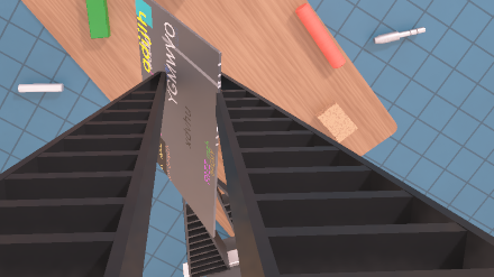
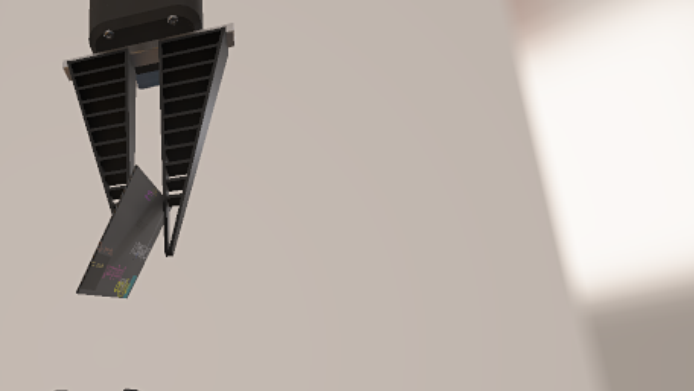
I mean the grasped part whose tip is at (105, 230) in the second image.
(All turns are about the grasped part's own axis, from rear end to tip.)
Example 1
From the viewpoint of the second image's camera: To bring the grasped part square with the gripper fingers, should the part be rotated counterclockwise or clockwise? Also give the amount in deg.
Counterclockwise, 32°
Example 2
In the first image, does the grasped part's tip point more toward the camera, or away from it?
Away
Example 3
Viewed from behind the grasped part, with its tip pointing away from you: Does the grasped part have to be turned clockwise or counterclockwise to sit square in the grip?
Clockwise
